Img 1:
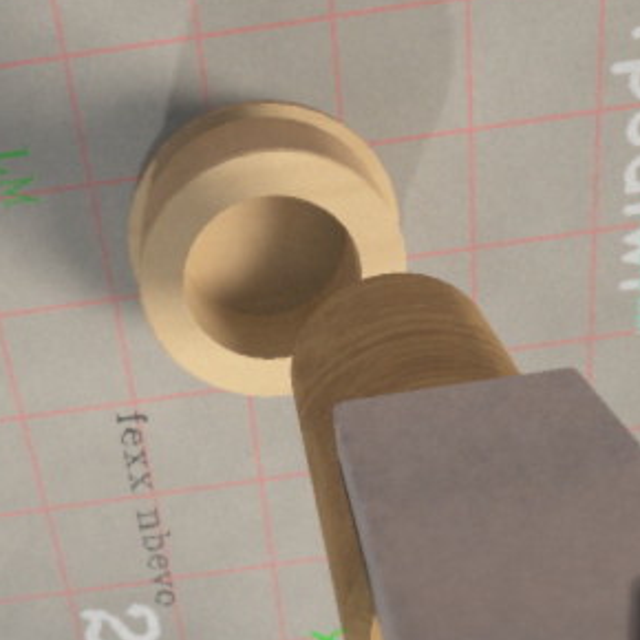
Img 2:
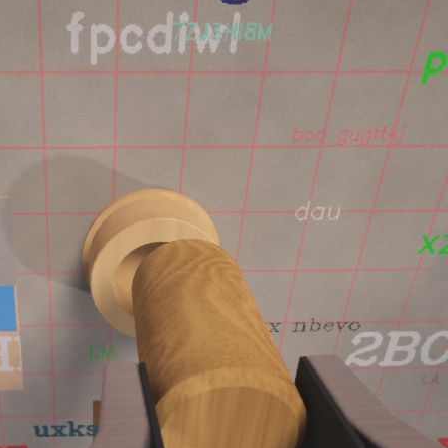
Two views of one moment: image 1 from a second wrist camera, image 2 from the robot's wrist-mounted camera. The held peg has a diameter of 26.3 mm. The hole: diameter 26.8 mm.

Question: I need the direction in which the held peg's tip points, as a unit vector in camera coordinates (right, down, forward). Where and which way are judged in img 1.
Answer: [-0.03, -0.45, 0.89]
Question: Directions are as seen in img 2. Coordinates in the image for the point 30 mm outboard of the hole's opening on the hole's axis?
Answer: [174, 339]
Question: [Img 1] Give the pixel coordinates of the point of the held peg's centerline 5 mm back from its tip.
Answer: [396, 378]
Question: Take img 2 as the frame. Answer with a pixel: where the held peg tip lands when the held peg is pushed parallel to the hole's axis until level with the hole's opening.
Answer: [169, 242]
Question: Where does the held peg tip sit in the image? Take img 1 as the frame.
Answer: [389, 361]
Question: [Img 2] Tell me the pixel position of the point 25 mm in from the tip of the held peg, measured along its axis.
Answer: [200, 341]
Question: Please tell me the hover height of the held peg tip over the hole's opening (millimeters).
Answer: 25.3
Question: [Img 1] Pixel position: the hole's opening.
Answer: [272, 280]
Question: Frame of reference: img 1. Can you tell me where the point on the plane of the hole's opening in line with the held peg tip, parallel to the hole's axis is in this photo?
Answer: [359, 282]
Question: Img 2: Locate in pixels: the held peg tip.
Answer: [184, 284]
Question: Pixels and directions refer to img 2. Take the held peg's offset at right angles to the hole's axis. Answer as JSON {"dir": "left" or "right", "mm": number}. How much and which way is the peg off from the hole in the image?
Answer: {"dir": "right", "mm": 6.6}
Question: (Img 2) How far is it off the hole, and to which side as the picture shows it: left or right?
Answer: 6.6 mm to the right
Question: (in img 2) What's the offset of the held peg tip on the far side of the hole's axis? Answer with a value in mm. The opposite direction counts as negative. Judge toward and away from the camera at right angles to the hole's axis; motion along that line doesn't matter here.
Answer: -11.3
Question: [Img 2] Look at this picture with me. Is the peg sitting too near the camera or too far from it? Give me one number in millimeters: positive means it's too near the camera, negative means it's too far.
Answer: +11.3 mm
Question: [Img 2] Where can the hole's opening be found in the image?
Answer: [158, 283]
